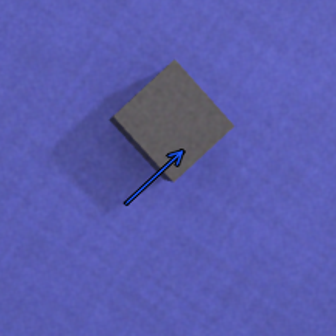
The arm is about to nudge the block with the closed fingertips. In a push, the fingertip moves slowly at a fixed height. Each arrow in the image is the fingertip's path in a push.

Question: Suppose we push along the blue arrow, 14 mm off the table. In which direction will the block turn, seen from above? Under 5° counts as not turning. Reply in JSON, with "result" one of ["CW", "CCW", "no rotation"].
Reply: {"result": "CCW"}
